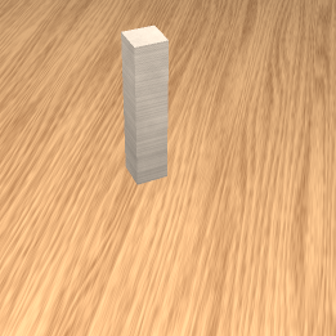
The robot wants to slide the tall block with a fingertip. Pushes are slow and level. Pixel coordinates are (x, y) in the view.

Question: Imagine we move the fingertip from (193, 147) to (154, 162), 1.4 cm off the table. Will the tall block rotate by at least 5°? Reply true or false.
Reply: true
